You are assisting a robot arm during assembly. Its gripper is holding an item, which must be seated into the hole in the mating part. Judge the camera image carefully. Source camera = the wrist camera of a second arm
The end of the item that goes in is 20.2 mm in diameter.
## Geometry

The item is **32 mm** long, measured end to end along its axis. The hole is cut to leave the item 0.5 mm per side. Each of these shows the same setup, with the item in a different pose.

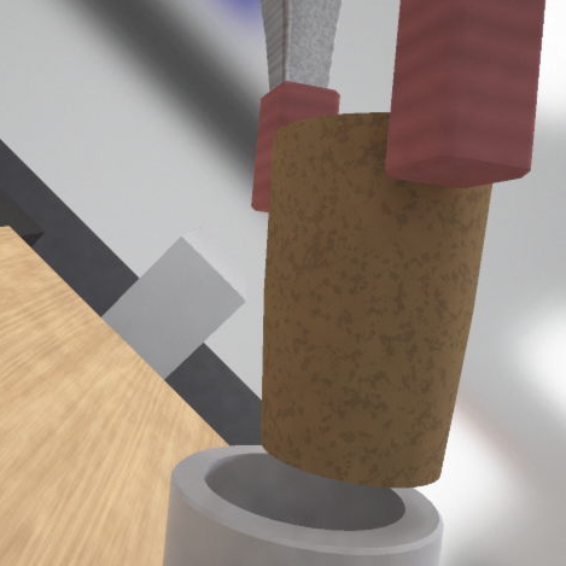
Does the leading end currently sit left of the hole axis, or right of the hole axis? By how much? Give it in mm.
right, 4.4 mm
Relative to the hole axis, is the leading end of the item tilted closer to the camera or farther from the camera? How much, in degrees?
farther, 0.6°
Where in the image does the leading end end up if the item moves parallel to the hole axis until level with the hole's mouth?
(342, 499)

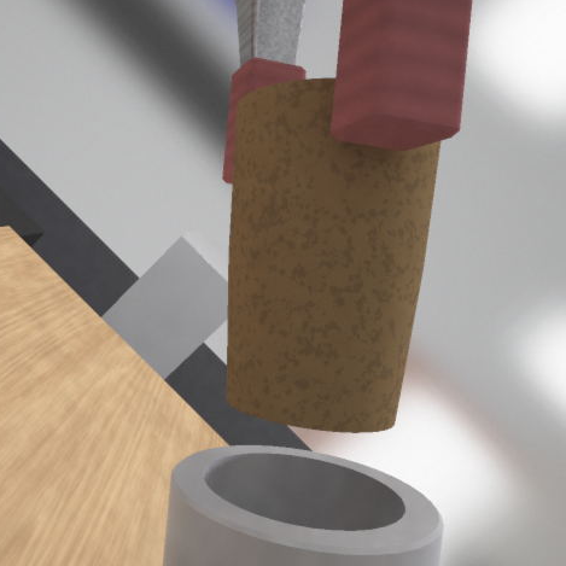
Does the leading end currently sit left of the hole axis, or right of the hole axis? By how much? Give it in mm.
0.0 mm
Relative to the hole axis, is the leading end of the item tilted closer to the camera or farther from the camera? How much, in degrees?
0.0°
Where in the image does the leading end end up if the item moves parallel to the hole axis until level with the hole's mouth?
(300, 485)

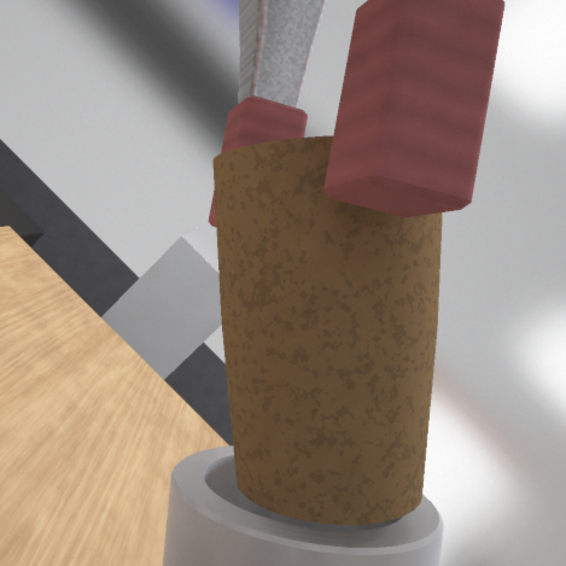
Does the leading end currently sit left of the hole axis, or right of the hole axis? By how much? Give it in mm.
right, 2.5 mm
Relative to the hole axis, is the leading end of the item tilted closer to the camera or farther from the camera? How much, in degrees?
farther, 3.7°
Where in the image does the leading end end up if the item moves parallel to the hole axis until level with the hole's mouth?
(323, 505)

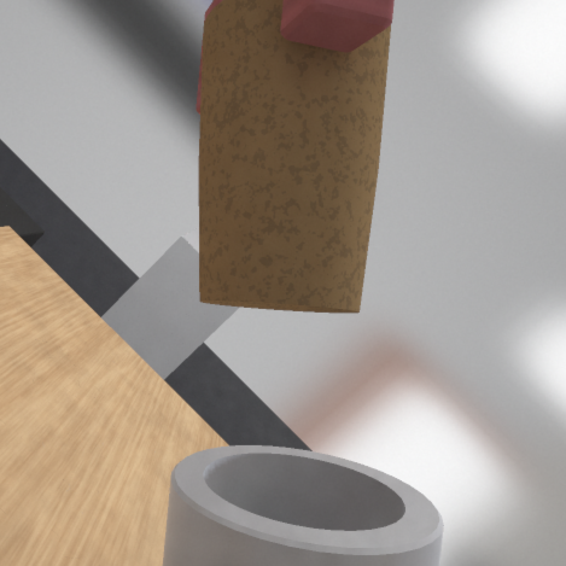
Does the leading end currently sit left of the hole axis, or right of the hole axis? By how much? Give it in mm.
left, 4.3 mm
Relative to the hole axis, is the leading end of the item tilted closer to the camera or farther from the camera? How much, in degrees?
closer, 4.7°
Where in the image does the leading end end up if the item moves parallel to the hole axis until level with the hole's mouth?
(261, 473)

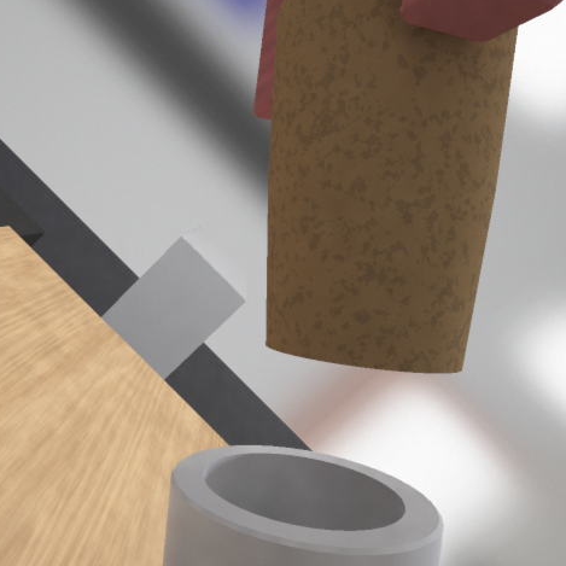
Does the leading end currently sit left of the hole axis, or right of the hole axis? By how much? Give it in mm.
right, 4.4 mm
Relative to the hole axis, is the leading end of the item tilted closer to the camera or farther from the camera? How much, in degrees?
closer, 0.1°
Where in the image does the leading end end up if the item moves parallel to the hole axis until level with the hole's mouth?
(343, 516)

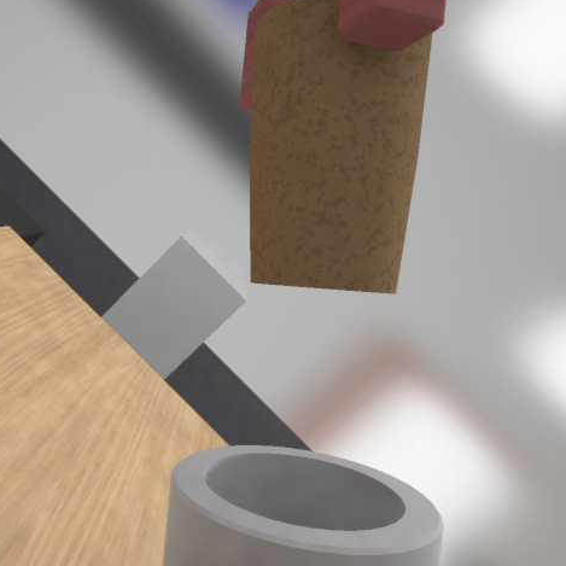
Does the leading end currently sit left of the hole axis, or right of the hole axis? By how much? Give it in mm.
right, 0.2 mm
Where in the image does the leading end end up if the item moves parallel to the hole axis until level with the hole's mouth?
(304, 457)

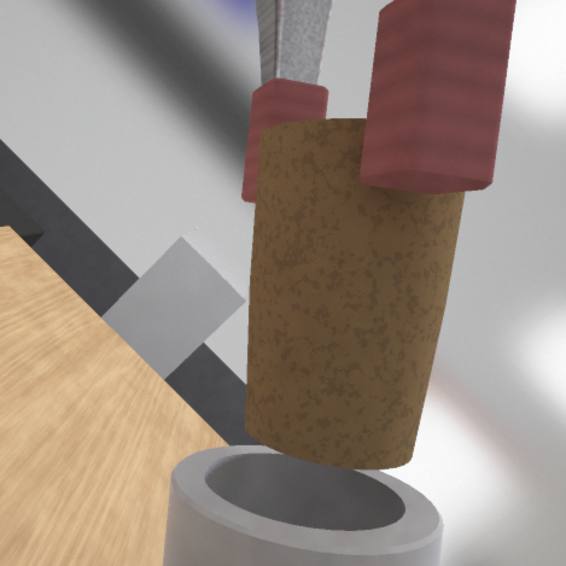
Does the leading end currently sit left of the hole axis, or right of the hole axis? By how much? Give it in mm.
right, 2.1 mm
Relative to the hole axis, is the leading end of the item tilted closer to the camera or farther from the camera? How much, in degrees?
farther, 2.4°
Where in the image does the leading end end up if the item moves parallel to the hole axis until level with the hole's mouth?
(321, 484)

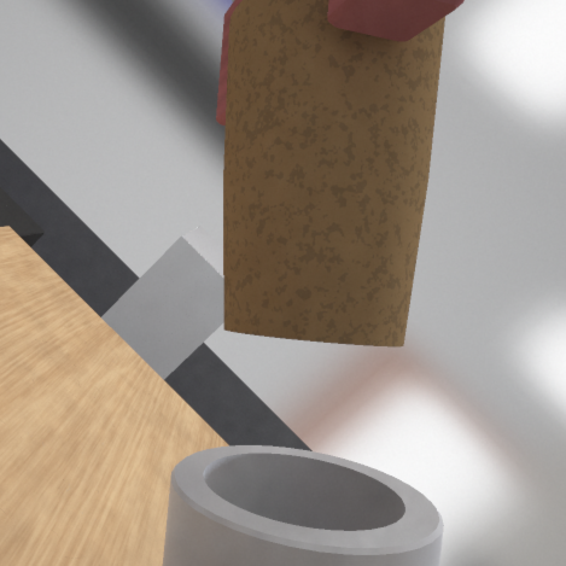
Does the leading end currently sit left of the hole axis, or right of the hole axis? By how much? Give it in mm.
left, 0.4 mm
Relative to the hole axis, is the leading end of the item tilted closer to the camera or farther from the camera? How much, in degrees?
closer, 2.5°
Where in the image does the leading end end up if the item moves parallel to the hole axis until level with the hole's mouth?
(295, 497)
